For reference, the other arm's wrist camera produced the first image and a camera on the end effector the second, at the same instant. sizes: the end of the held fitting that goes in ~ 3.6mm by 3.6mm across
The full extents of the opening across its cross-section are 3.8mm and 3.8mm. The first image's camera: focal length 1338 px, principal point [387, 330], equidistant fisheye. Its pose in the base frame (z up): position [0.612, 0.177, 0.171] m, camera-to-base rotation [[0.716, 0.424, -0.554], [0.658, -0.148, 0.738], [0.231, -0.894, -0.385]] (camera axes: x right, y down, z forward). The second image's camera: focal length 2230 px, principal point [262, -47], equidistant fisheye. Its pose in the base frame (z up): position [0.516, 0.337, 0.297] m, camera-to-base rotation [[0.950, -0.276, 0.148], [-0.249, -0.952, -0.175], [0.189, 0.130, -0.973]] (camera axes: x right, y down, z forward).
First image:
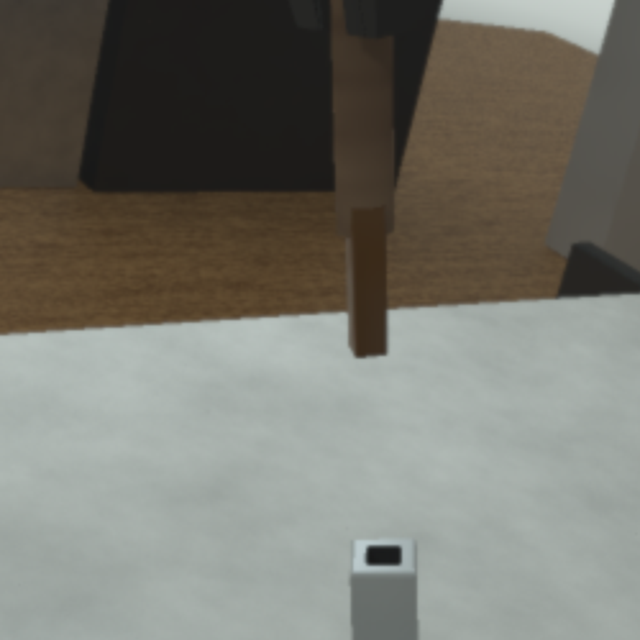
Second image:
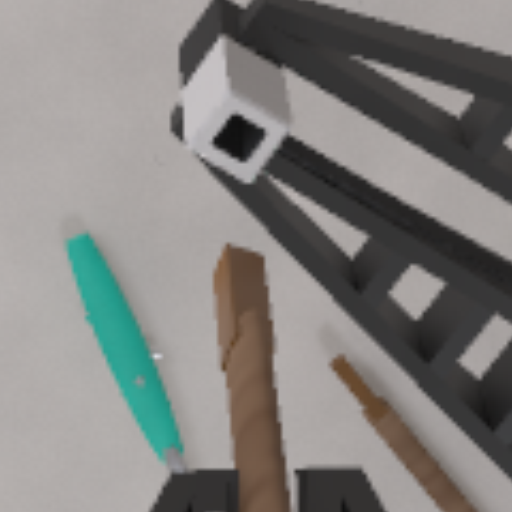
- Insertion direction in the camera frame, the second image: [-0.06, -0.33, 0.94]
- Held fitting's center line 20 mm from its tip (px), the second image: [250, 383]
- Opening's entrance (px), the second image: [239, 138]
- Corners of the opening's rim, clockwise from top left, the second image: [233, 113], [266, 132], [244, 163], [211, 143]
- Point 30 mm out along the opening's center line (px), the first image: [379, 308]
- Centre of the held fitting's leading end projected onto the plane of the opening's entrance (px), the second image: [225, 145]
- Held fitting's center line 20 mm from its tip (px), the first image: [364, 166]
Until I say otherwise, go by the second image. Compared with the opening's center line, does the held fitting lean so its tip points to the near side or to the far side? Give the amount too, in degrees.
0°
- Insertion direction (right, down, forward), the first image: [0.01, 0.92, 0.40]
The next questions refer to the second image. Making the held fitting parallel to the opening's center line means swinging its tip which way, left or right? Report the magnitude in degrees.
0°
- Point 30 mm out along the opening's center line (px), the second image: [257, 285]
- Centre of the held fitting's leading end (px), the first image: [368, 350]
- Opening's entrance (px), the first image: [383, 555]
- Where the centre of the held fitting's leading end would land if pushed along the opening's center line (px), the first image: [372, 551]
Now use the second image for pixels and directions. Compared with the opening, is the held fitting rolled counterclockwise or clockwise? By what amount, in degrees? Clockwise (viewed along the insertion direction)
Counterclockwise, 14°
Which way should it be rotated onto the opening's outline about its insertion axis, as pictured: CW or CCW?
CW
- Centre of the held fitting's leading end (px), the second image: [238, 265]
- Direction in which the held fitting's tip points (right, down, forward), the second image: [-0.06, -0.33, 0.94]
